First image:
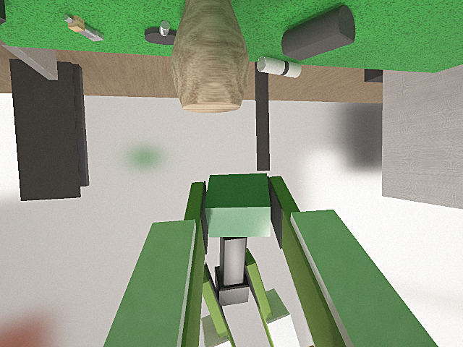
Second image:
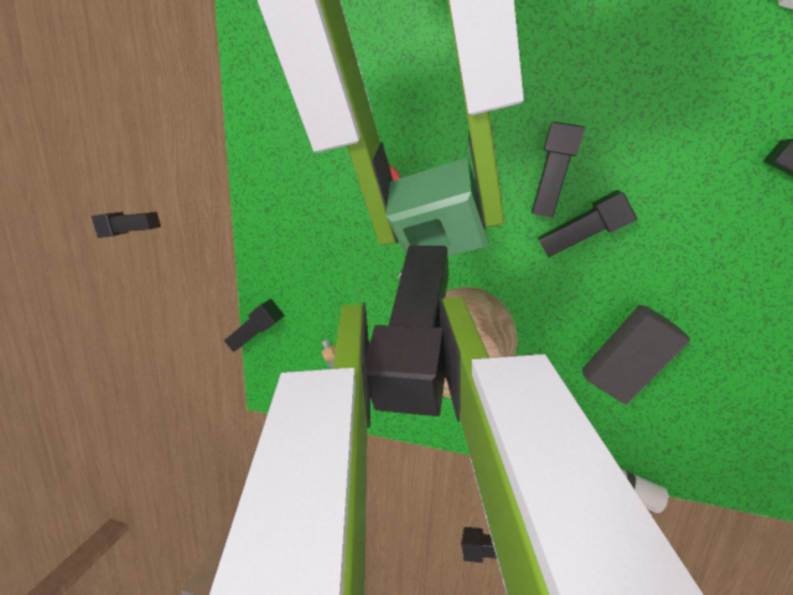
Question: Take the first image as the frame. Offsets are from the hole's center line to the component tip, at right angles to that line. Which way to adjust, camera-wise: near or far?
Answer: Near.
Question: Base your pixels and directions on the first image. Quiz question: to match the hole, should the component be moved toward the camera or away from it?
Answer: Toward it
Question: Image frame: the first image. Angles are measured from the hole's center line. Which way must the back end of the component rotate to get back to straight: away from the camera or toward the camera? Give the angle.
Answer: Away from the camera, 5°
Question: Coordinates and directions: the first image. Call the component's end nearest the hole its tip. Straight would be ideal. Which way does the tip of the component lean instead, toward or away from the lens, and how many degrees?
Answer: Away from the lens, 5°
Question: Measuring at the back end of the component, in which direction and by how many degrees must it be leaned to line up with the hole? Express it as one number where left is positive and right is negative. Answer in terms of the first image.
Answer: -6°
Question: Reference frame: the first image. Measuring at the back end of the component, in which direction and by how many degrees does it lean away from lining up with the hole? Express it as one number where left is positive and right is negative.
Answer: +6°
